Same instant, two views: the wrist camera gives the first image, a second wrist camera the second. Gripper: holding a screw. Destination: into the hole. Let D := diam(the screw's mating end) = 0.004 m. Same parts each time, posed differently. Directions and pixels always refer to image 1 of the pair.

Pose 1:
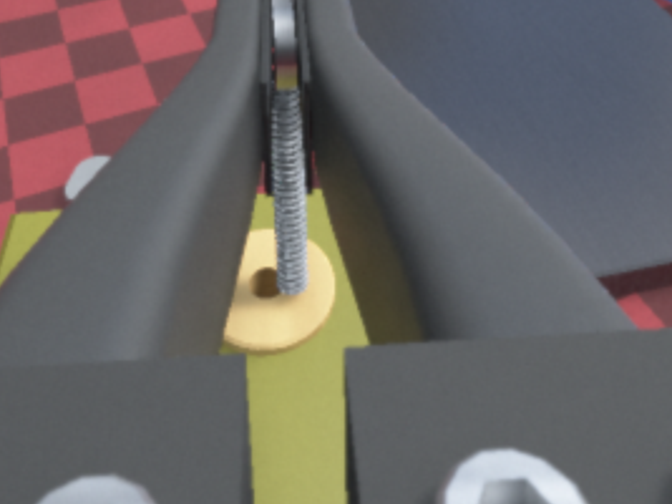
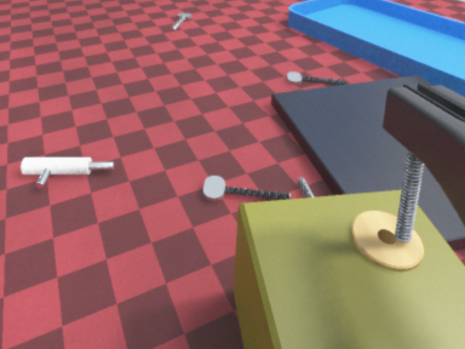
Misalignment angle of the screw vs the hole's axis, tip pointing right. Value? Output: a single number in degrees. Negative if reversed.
0
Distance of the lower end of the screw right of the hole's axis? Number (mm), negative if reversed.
3.2
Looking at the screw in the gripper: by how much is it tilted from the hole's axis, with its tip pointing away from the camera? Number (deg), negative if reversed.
-11

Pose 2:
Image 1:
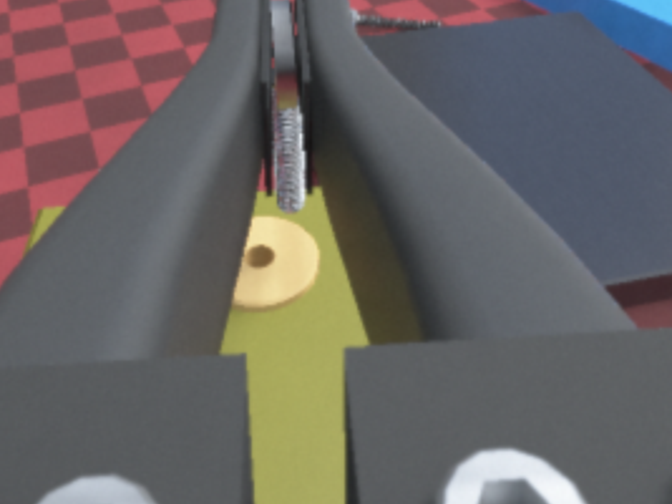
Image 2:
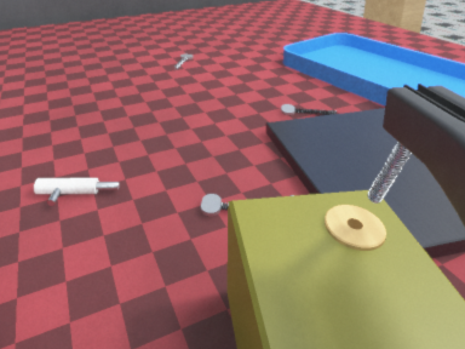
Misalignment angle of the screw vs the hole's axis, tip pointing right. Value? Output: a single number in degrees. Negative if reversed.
1
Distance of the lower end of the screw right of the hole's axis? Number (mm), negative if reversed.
4.8
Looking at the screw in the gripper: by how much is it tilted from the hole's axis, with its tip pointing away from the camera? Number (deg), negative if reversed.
21

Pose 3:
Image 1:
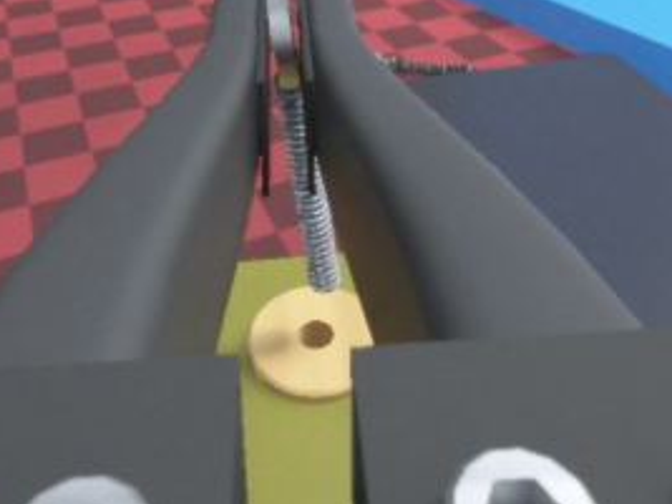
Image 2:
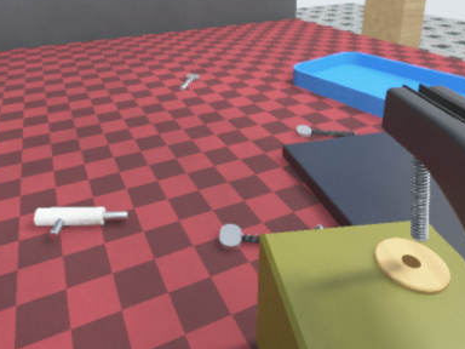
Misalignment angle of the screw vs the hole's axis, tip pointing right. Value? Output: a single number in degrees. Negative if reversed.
7
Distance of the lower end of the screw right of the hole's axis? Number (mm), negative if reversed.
1.4
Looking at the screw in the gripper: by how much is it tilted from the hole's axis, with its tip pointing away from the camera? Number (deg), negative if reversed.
0

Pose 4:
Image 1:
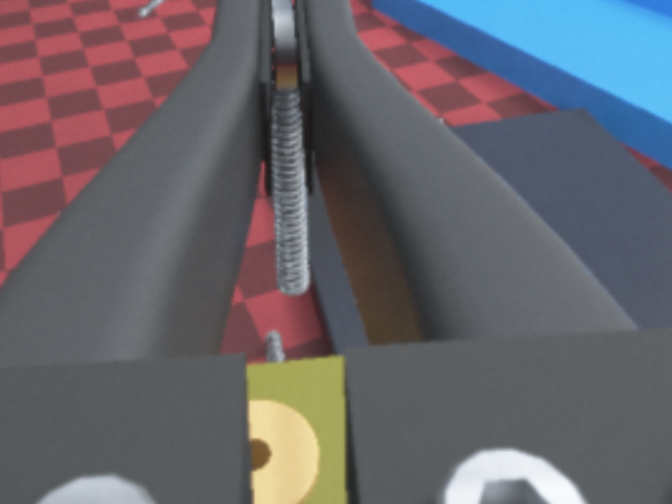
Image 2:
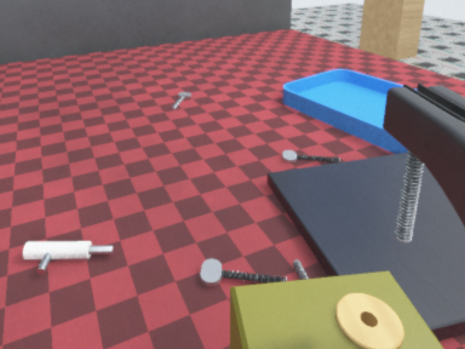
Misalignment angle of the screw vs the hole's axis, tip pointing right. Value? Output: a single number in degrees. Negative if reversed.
0
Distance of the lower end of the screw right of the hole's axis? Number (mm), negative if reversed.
5.9
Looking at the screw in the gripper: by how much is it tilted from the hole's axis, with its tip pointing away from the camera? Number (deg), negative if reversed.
0
